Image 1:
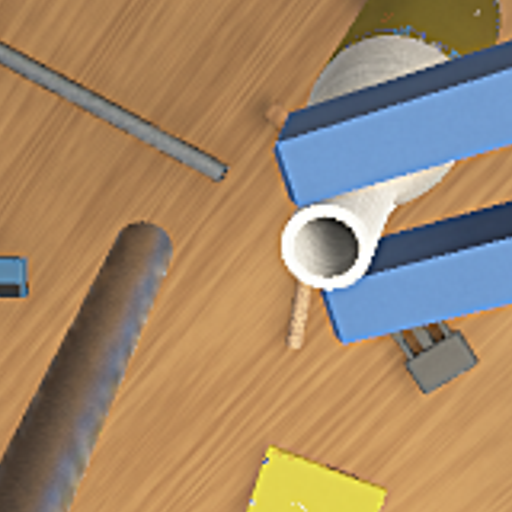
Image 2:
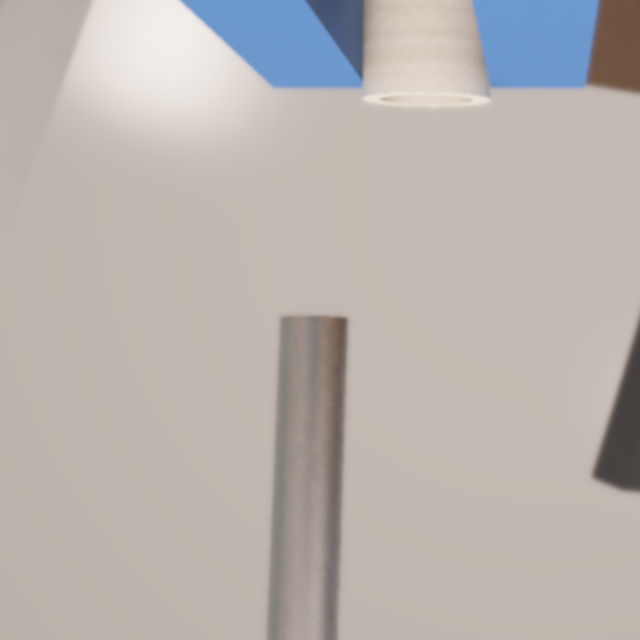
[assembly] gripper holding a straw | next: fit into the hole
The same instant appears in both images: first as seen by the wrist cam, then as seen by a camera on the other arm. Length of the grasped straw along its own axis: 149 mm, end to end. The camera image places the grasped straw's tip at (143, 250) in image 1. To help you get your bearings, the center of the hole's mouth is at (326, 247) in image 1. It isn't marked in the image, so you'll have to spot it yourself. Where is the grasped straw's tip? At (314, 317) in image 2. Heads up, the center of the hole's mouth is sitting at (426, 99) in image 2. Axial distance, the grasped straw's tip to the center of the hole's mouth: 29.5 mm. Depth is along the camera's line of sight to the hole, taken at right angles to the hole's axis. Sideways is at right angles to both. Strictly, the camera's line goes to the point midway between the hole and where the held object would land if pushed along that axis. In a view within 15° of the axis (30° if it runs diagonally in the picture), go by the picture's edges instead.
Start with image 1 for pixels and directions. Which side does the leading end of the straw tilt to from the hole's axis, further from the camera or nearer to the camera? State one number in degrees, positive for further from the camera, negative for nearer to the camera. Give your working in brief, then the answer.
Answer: If it were straight, the straw would be seen about 30° from end-on
It's seen about 24° from end-on
Its tail end leans 30 - 24 = 6° nearer to the camera, so its leading end points further from the camera
Final answer: 6
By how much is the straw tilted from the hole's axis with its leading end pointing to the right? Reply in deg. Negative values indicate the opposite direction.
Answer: -5
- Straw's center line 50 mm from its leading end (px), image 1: (77, 391)
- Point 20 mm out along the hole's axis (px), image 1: (303, 296)
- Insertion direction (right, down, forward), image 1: [0.35, -0.55, 0.76]
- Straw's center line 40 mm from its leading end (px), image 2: (303, 605)
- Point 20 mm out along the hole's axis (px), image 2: (426, 255)
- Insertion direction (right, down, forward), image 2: [0.00, -1.00, 0.03]
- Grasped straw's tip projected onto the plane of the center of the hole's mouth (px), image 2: (315, 115)
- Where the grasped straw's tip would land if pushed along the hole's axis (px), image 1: (192, 183)
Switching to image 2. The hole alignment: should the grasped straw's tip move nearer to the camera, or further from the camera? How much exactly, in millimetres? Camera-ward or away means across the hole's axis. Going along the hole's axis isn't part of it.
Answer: Nearer, 22.5 mm
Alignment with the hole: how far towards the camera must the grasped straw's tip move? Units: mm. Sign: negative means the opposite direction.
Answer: 22.5
